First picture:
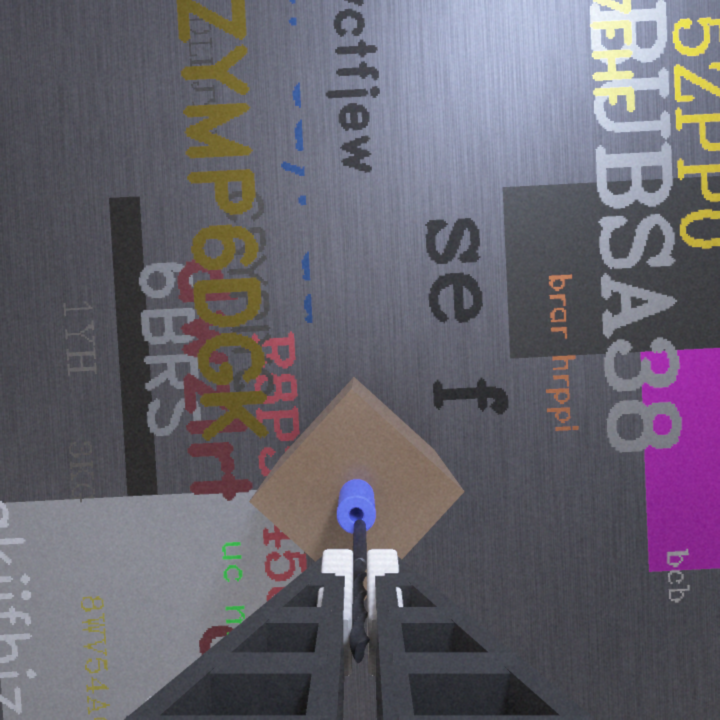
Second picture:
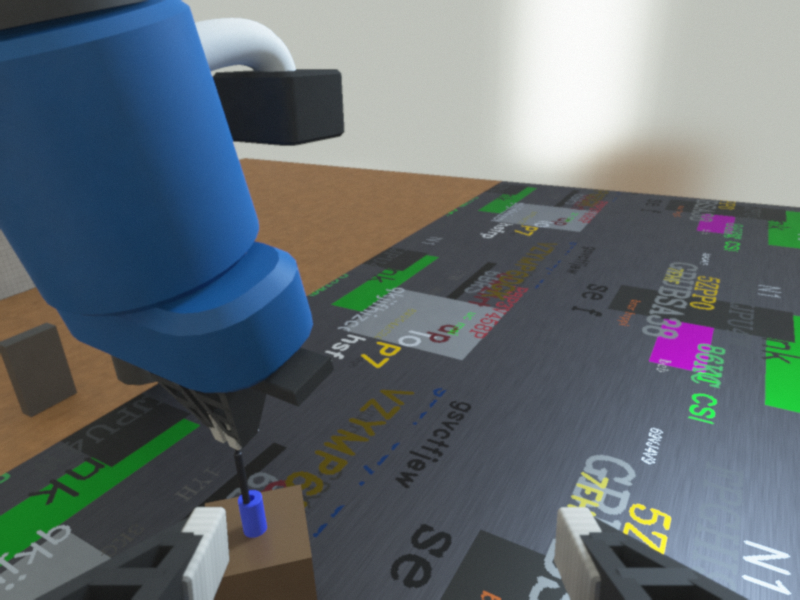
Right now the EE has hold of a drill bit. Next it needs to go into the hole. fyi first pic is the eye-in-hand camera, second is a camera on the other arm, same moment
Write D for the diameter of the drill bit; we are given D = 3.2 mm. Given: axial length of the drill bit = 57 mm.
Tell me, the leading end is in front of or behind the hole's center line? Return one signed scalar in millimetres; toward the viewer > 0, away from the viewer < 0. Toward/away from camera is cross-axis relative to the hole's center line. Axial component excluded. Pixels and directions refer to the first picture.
-2.5
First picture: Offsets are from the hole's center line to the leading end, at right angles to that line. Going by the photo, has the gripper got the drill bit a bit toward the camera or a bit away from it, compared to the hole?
A bit away from the camera, 2.5 mm.
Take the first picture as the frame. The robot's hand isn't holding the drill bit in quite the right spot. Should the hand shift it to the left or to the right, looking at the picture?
It should shift it to the left.
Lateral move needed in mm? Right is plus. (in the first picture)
-0.9 mm
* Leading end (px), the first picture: (359, 525)
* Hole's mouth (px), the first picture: (356, 515)
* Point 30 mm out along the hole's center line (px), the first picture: (355, 562)
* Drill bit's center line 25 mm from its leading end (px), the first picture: (359, 564)
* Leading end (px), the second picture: (246, 502)
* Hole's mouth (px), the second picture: (249, 498)
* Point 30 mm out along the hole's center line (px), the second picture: (238, 439)
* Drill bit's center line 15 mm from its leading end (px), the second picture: (241, 473)
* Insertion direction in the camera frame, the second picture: [0.04, 0.91, 0.42]
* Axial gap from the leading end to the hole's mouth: 0.2 mm
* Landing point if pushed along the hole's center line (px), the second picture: (246, 502)
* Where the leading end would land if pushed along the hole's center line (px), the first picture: (359, 524)
